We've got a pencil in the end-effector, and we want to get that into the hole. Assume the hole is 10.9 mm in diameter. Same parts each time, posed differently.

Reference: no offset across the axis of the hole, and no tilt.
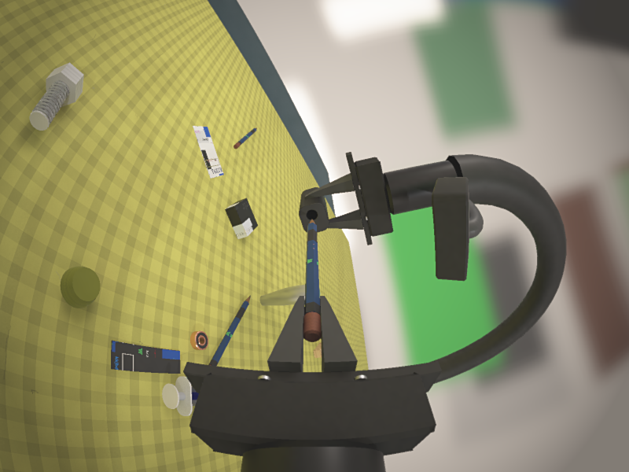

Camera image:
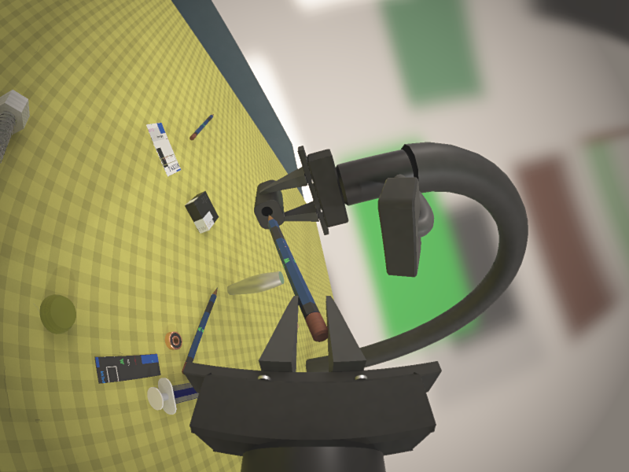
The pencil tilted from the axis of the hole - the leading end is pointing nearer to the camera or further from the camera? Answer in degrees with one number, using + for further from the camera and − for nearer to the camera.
4

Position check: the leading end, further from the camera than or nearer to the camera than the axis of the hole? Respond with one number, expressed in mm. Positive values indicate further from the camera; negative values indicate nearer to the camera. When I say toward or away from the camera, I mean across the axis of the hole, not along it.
-6.1
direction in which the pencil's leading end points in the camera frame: [-0.32, -0.47, 0.82]

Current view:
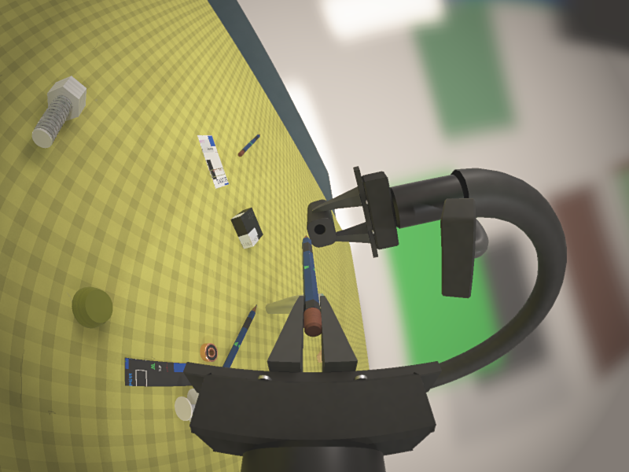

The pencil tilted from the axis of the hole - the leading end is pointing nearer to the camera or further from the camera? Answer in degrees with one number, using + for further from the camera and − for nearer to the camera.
8

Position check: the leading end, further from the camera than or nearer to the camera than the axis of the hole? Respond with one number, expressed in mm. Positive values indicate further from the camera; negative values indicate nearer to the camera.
2.1
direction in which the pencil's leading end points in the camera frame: [-0.06, -0.31, 0.95]

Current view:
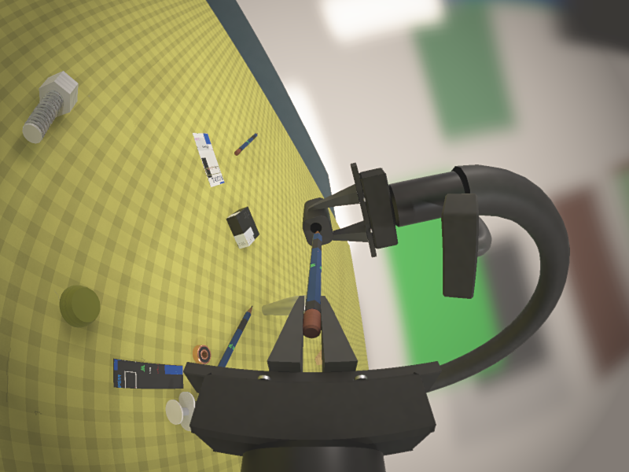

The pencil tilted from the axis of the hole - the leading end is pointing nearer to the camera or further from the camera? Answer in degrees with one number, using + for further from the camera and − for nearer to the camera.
6

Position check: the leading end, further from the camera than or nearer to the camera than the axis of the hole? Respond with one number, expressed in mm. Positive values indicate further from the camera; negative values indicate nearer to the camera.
2.7
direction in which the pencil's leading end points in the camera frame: [0.03, -0.35, 0.94]

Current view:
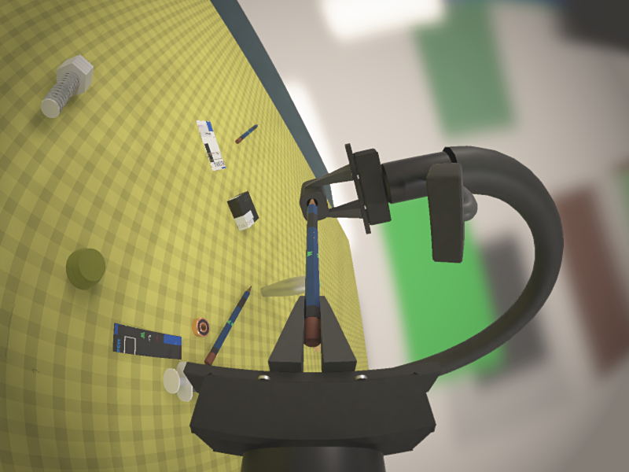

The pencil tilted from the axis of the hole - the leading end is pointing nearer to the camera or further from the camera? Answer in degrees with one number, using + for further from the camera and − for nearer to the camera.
-11

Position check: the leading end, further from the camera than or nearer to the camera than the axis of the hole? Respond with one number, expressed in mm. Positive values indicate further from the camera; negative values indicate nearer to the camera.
-13.6
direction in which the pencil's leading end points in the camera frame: [-0.01, -0.61, 0.80]

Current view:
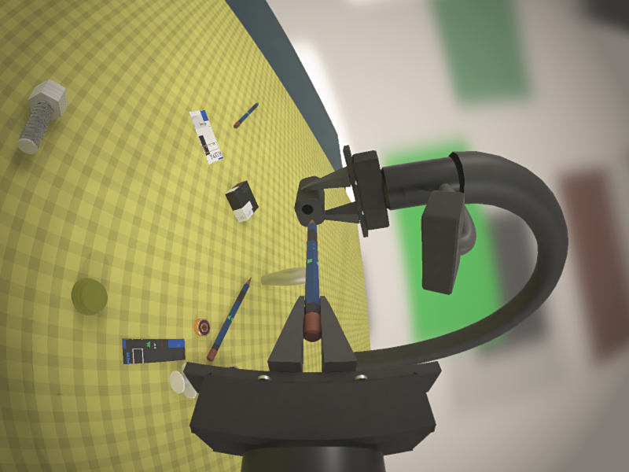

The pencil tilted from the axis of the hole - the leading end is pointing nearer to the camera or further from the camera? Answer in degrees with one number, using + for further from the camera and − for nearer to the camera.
9

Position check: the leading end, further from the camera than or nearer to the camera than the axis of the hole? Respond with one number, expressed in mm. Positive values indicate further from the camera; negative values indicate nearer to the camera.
2.2
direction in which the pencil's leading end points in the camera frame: [-0.01, -0.44, 0.90]

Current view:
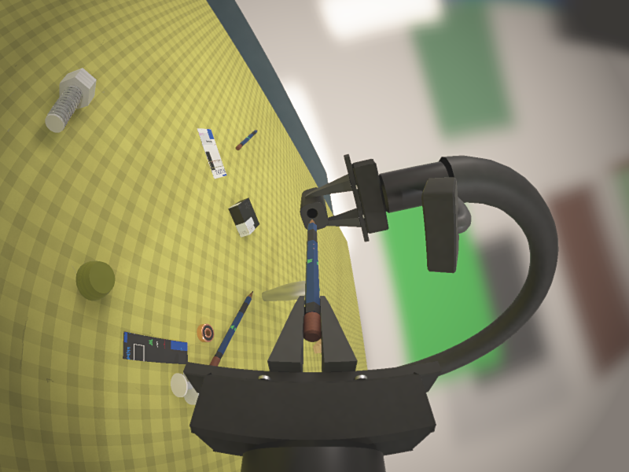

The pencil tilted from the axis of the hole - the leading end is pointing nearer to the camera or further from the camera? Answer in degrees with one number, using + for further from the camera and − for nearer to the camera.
0

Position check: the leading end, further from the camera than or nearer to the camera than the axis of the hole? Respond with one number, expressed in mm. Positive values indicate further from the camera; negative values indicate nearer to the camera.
-4.4
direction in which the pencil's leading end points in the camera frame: [-0.01, -0.44, 0.90]

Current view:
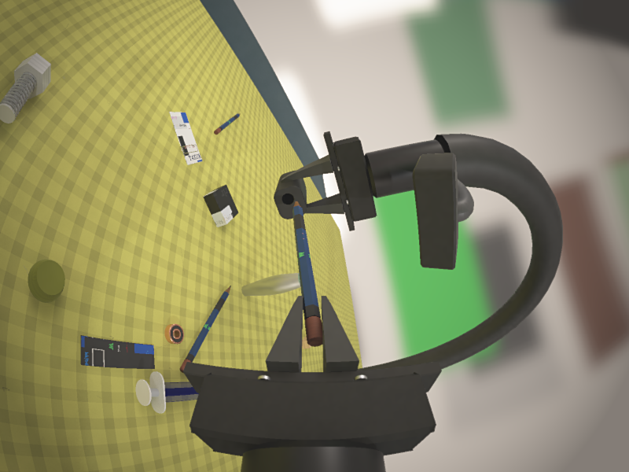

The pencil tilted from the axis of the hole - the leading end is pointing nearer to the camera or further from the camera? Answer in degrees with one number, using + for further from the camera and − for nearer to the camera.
-7

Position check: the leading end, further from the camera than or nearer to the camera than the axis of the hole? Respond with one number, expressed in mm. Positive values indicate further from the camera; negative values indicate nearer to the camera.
-1.1
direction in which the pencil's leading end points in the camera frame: [-0.12, -0.59, 0.80]
